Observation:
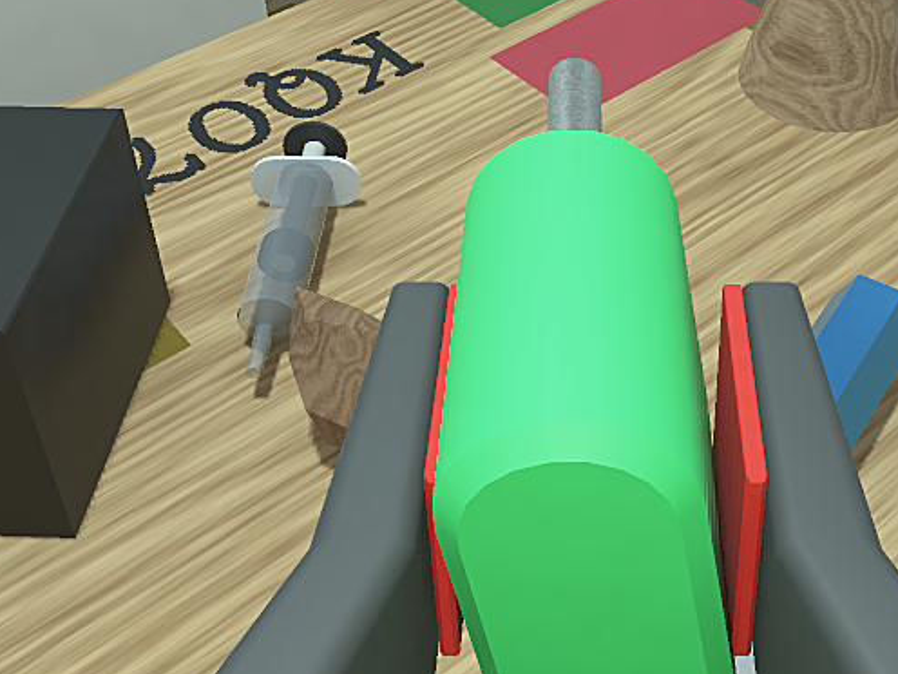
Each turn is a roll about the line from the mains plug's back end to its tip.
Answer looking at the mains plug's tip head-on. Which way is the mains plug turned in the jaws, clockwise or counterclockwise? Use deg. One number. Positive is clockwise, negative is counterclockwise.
9
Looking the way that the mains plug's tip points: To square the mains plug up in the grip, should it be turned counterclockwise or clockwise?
Clockwise
